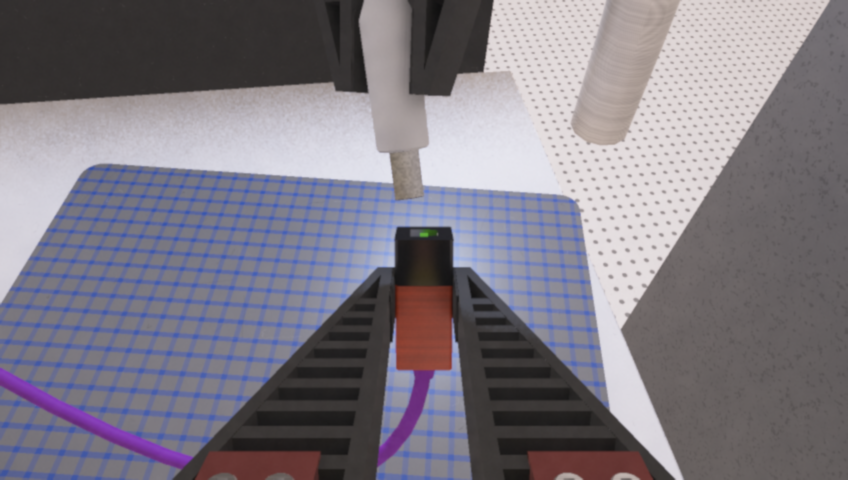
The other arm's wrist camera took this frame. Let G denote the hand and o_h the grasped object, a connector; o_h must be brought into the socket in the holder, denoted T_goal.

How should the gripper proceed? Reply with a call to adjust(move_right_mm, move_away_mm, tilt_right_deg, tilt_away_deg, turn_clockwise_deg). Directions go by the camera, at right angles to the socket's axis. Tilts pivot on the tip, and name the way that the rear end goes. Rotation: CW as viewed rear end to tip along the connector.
adjust(3.9, 14.0, 7, 1, 4)
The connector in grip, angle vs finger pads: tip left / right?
right
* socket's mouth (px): (423, 232)
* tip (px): (409, 196)
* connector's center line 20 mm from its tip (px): (399, 116)
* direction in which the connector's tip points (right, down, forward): [0.12, 0.96, 0.26]
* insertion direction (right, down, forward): [0.00, 0.97, 0.24]
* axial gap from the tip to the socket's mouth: 13 mm
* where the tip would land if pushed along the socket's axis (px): (409, 245)
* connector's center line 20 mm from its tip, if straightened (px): (408, 115)
